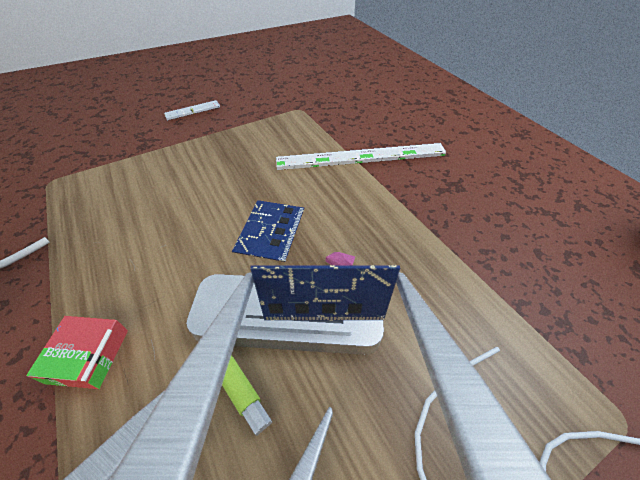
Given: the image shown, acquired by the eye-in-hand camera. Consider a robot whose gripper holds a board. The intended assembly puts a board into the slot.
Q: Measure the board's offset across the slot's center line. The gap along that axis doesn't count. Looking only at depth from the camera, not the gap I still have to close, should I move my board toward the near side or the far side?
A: Toward the far side.
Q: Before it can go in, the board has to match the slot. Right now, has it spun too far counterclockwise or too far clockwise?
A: counterclockwise
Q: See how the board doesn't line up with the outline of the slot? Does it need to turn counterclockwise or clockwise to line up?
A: clockwise
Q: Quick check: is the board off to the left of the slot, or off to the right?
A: It's off to the right.
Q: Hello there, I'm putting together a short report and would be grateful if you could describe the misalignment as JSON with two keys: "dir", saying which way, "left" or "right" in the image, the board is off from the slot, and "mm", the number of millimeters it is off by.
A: {"dir": "right", "mm": 18.6}
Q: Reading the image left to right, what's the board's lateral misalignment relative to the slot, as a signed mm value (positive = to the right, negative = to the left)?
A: +18.6 mm
